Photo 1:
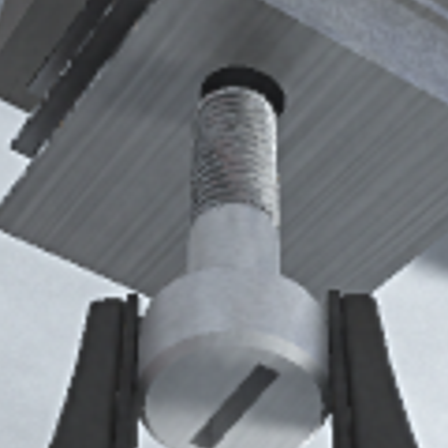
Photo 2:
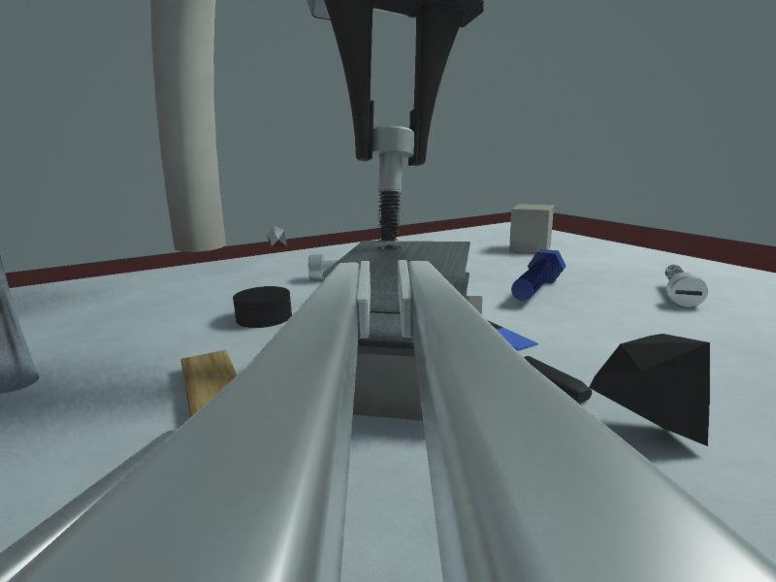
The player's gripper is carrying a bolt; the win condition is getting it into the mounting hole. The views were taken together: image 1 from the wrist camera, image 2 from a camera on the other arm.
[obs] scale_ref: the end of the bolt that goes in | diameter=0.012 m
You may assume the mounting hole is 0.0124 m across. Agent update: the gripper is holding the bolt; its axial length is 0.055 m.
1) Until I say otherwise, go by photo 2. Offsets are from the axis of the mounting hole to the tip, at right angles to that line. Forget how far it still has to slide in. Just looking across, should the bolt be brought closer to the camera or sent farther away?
farther away
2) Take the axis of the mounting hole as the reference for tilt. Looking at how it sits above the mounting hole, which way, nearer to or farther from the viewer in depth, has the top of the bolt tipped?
Away from the viewer
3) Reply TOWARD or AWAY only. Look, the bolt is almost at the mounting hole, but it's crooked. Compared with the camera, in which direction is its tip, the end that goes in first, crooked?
TOWARD
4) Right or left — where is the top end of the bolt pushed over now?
It is pushed over to the right.
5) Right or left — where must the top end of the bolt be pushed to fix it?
It must be pushed to the left.
